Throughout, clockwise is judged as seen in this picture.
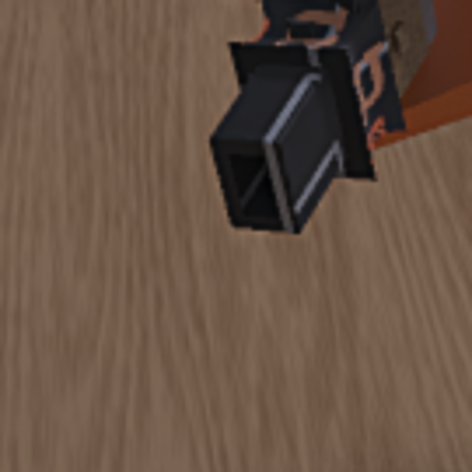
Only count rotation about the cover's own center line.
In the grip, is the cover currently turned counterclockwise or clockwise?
counterclockwise
